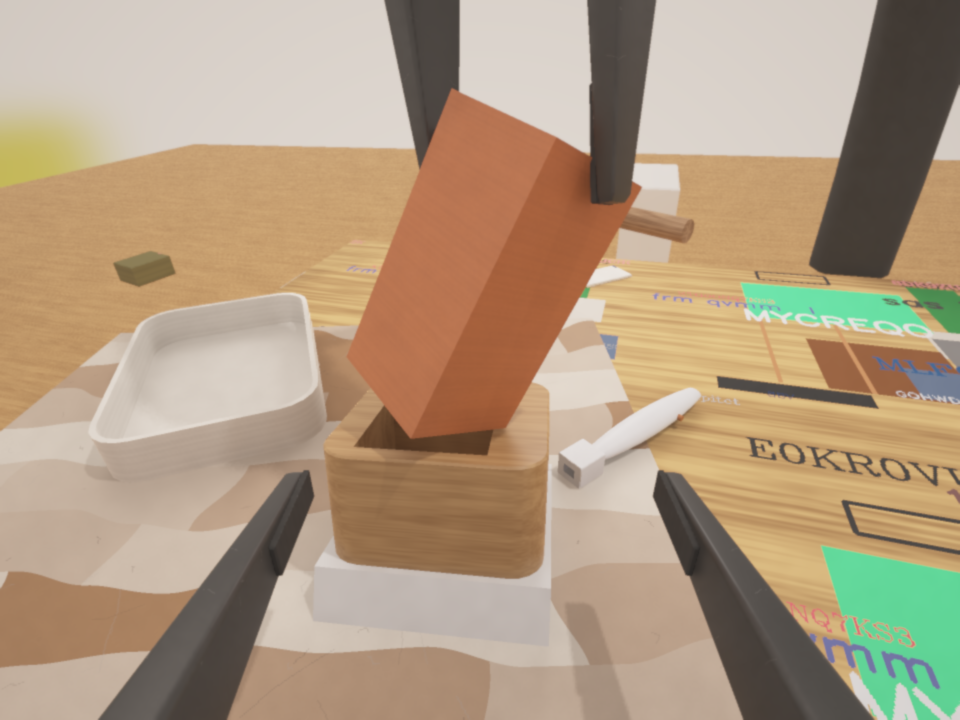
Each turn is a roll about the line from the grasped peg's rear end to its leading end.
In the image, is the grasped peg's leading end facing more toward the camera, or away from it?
Away
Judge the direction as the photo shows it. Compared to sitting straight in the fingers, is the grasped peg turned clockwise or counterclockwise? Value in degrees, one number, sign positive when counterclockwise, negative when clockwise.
-3.3
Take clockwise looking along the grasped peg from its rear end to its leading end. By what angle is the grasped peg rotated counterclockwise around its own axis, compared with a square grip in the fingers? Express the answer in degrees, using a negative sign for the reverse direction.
-3.3
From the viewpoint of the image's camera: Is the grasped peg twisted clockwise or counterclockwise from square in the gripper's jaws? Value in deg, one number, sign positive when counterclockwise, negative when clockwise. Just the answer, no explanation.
-3.3
